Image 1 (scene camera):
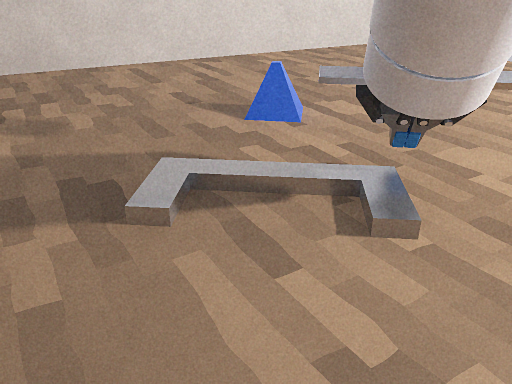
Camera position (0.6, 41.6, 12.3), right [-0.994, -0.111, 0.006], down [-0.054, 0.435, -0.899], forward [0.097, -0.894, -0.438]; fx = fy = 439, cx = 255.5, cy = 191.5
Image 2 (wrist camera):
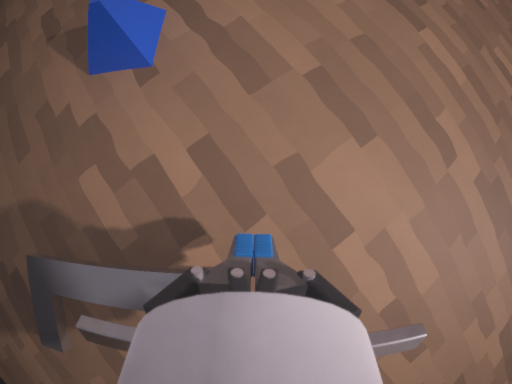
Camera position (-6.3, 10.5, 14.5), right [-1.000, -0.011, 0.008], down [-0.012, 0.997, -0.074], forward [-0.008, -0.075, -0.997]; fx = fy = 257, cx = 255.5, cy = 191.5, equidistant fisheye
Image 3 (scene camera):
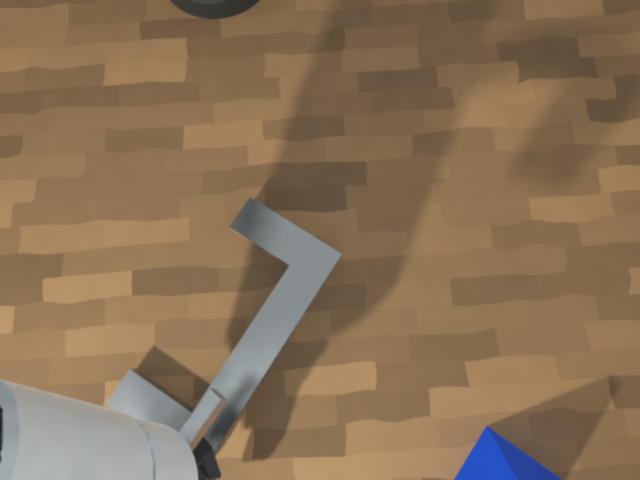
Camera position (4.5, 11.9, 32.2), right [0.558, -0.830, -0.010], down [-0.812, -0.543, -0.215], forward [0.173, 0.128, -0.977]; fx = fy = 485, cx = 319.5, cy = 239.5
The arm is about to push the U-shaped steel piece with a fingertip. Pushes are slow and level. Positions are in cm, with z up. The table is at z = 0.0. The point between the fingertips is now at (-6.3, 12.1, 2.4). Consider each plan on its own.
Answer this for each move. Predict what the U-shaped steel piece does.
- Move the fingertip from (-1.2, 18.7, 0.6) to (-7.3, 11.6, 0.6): It slides, and turns counterclockwise by about 30° (seen from above).
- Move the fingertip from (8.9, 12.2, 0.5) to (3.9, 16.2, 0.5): It slides, and turns counterclockwise by about 20° (seen from above).
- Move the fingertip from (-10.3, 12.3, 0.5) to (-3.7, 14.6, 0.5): It slides along with almost no turn.
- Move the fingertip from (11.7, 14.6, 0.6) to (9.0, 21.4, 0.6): It slides, and turns counterclockwise by about 15° (seen from above).
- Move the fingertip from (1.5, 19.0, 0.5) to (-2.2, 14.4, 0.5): It slides, and turns counterclockwise by about 15° (seen from above).
